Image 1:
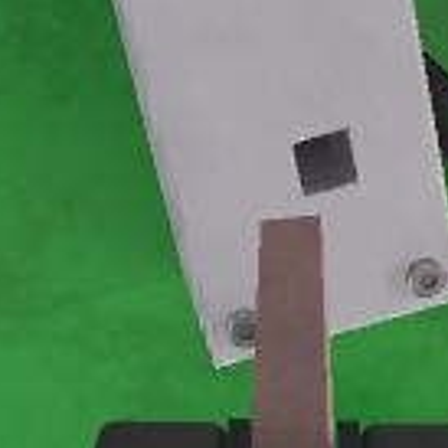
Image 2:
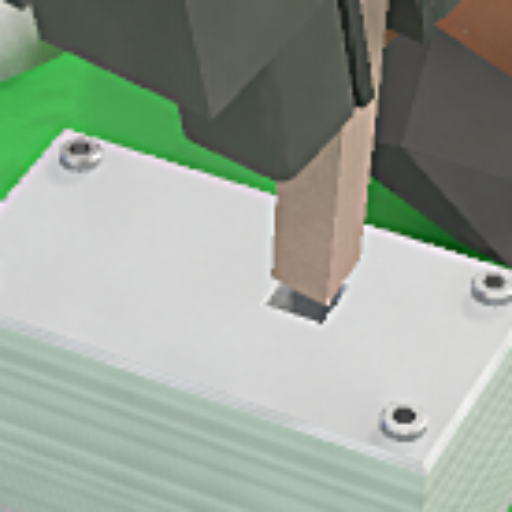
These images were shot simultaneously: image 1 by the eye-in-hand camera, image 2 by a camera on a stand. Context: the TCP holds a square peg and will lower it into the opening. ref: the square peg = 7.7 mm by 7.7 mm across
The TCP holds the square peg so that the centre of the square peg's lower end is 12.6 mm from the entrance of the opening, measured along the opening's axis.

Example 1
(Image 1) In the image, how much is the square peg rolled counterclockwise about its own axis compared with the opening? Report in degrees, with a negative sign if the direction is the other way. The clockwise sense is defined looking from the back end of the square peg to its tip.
-5
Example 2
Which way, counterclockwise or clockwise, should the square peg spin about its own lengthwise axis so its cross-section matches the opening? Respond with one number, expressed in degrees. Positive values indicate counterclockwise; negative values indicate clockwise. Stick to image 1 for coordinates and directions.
5
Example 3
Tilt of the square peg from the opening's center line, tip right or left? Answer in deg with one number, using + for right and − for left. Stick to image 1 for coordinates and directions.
11
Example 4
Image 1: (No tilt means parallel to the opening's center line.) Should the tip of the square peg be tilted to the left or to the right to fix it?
The tip should be tilted to the left.
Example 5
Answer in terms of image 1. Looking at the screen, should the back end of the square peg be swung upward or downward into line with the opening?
upward
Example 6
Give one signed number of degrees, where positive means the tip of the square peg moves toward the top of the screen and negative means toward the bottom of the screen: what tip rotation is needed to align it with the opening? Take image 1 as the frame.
-10
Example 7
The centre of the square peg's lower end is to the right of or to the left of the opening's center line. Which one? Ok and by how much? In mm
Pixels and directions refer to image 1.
left, 7.0 mm
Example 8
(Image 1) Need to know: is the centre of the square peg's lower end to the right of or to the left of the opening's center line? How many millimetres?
left, 7.0 mm
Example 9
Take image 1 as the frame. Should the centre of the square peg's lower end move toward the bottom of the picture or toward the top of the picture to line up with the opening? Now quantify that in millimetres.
up, 6.5 mm
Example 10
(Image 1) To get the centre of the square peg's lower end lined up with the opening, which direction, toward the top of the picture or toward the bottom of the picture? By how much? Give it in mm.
up, 6.5 mm
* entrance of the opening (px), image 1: [325, 163]
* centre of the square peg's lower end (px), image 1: [293, 243]
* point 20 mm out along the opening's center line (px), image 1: [363, 211]
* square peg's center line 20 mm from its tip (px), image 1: [293, 333]
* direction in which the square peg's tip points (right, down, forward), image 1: [0.04, -0.49, 0.87]
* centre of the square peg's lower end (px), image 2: [315, 268]
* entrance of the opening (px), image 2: [306, 293]
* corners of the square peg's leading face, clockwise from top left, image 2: [304, 231], [360, 259], [326, 306], [271, 277]
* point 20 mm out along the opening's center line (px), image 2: [311, 169]
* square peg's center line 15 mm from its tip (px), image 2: [321, 197]
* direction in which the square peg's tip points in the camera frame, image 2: [0.06, 0.44, 0.90]
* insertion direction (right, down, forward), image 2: [0.06, 0.66, 0.75]
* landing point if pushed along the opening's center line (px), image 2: [312, 345]
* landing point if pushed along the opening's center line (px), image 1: [274, 210]
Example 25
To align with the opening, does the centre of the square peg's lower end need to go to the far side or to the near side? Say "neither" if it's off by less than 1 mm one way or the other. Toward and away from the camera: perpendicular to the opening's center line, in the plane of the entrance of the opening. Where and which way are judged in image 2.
far side
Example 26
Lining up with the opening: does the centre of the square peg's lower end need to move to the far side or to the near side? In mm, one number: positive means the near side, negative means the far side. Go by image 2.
-9.5
